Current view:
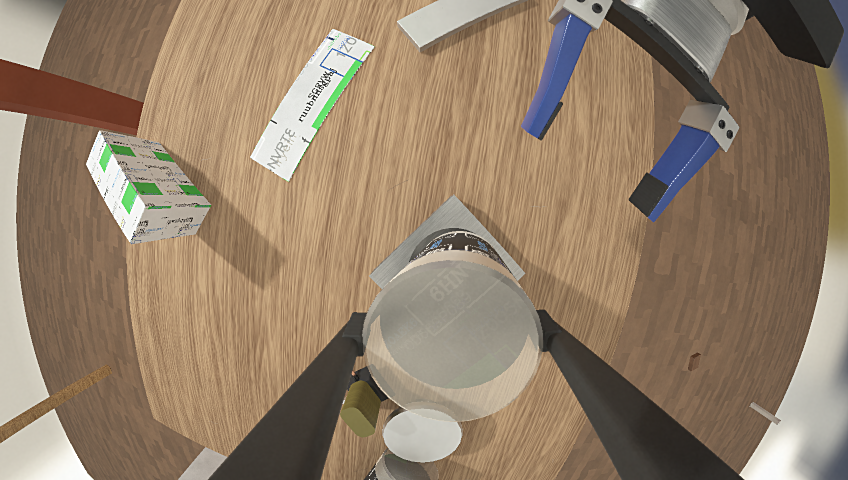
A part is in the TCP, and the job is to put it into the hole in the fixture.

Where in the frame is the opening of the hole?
[452, 273]

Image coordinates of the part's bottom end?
[459, 273]

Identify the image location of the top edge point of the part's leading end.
[460, 233]

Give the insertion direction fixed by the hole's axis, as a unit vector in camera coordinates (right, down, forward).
[0.00, -0.10, 0.99]

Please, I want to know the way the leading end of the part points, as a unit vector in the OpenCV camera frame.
[0.14, -0.10, 0.99]

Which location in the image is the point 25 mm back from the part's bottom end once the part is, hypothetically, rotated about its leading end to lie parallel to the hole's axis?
[463, 281]

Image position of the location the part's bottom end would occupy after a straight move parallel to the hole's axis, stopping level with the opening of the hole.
[458, 271]

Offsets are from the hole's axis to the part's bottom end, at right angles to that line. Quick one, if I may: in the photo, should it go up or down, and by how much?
Down, 1.7 mm

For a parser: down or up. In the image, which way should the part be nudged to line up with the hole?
down
